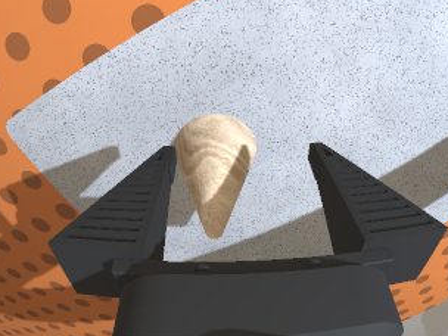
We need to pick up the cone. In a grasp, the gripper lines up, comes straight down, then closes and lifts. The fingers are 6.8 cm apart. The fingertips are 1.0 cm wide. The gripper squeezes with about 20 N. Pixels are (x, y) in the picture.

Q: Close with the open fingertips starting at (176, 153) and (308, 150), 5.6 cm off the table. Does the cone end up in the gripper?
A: No.
